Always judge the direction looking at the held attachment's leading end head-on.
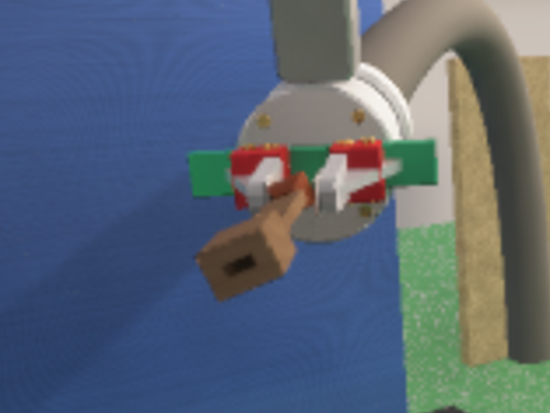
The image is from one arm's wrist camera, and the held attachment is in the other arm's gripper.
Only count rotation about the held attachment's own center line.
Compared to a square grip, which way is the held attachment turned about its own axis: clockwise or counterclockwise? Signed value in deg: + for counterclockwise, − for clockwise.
20
